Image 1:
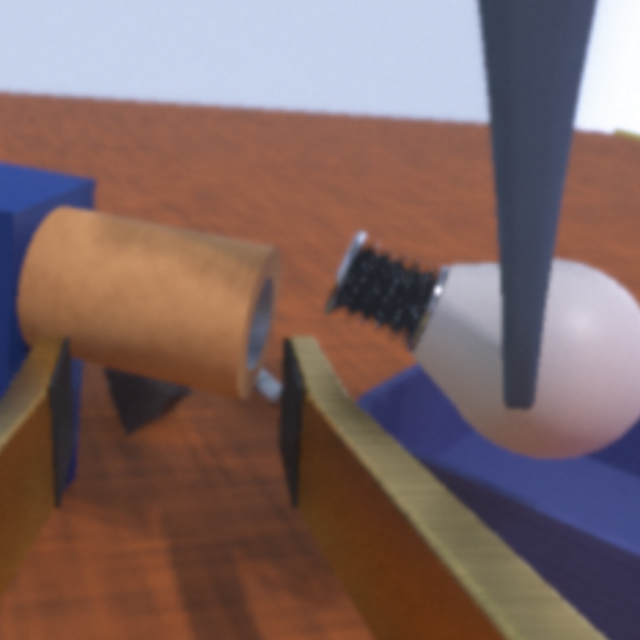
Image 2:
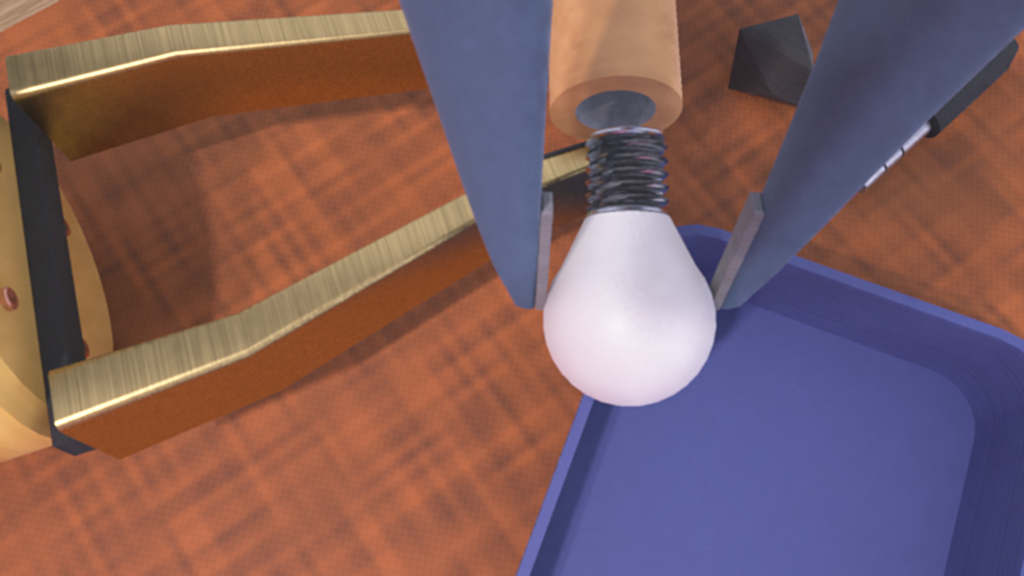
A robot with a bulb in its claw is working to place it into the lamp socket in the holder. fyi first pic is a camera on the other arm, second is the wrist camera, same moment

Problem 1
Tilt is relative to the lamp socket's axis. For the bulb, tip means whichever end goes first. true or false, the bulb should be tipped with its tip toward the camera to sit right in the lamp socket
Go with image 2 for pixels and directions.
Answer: false
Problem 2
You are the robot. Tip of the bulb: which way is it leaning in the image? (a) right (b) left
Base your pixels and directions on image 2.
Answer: a
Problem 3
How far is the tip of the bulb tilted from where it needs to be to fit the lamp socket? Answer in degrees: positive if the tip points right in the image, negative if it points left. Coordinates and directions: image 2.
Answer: +2°
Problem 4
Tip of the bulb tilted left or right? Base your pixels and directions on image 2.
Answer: Right
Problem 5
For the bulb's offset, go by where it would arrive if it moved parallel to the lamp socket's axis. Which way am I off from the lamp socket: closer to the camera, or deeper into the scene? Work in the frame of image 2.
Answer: Closer to the camera.
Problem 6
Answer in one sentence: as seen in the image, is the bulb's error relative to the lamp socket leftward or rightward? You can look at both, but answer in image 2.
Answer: Its error is rightward.
